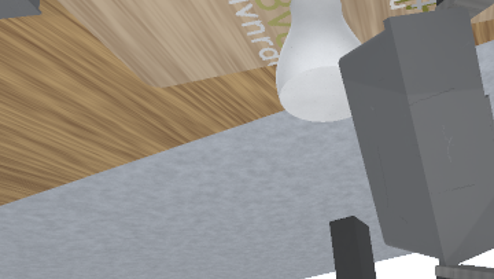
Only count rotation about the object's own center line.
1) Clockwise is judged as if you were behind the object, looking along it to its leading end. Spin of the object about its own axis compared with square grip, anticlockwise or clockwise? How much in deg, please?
Anticlockwise, 18.3 deg
